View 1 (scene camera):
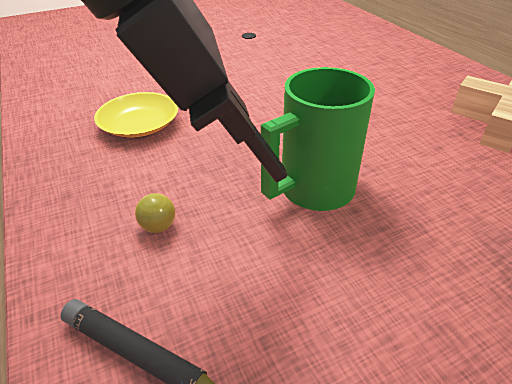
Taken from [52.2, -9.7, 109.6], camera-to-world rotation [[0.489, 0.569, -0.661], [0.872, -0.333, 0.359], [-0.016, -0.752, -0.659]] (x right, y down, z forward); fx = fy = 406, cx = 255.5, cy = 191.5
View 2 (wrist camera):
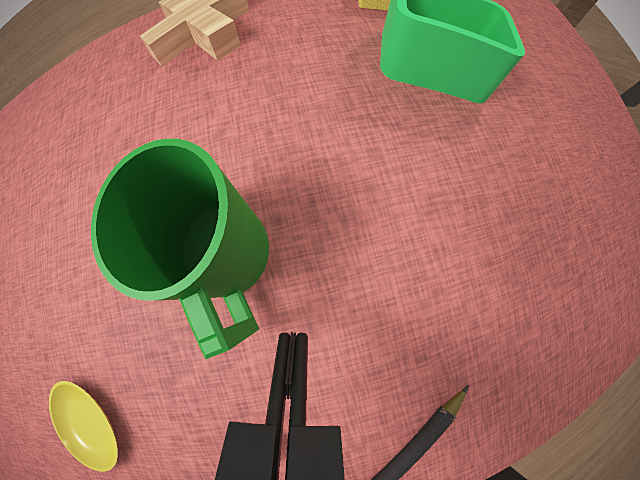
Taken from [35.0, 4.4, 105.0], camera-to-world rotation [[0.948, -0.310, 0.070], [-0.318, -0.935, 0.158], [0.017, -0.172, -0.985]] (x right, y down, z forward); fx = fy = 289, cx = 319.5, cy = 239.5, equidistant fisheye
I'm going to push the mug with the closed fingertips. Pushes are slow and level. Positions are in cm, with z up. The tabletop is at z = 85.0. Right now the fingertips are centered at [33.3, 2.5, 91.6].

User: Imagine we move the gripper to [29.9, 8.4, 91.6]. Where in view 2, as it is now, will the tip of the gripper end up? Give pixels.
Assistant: [191, 242]

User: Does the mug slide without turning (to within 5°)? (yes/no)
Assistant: yes

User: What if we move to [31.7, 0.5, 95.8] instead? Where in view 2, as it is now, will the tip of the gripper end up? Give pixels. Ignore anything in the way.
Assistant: [260, 425]

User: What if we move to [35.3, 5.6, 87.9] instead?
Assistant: [313, 268]

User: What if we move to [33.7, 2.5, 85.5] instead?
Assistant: [305, 323]
